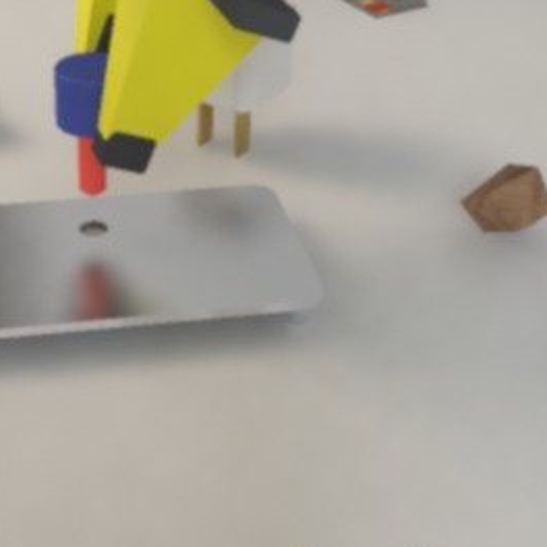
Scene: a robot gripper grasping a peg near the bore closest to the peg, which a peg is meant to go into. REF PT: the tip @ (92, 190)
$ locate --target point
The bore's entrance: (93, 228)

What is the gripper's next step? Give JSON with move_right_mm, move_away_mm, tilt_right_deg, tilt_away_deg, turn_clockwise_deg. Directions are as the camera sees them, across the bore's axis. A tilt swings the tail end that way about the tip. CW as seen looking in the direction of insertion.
{"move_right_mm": 0.0, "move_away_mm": -0.1, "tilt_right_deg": 0, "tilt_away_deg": 0, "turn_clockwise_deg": 0}
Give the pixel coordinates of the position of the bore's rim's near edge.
(94, 236)
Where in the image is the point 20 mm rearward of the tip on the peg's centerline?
(91, 118)
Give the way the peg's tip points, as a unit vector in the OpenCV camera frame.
[0.01, 0.86, 0.52]
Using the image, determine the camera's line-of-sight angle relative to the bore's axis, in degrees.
58
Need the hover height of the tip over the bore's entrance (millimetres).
11.1
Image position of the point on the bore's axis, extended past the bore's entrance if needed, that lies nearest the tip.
(93, 190)
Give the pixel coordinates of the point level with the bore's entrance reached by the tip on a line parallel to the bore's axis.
(93, 228)
